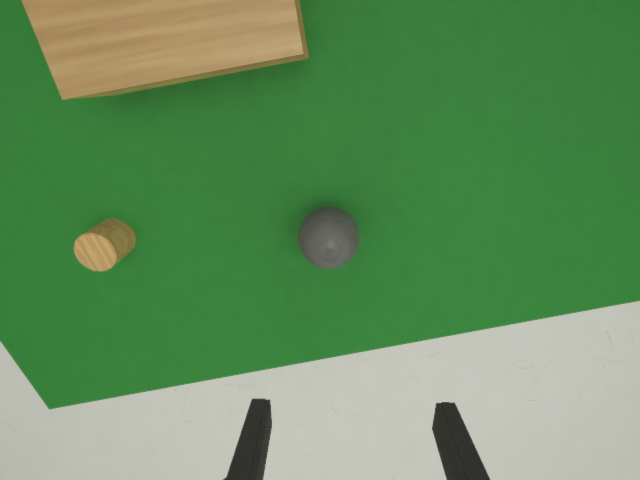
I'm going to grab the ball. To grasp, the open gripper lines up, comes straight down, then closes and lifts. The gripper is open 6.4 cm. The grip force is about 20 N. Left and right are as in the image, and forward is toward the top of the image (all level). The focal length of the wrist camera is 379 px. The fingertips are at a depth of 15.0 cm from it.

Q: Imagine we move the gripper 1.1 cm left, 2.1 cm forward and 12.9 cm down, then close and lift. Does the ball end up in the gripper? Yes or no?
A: Yes
